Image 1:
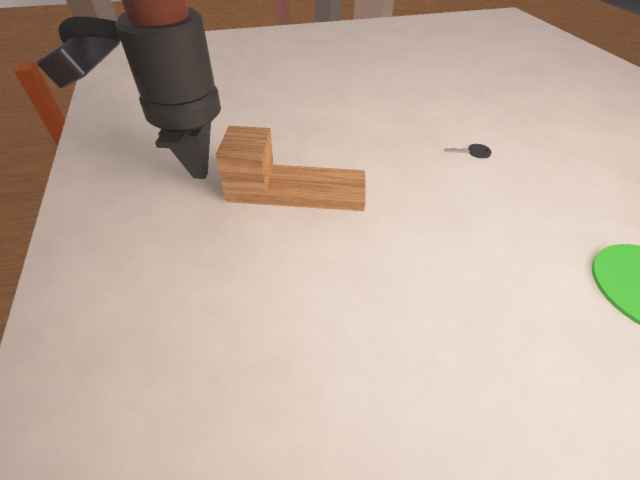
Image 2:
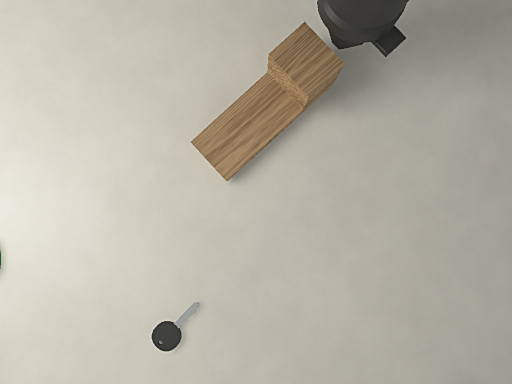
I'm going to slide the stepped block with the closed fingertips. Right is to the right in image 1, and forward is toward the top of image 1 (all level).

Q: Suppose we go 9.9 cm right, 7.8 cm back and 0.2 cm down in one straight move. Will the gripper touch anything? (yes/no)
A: yes
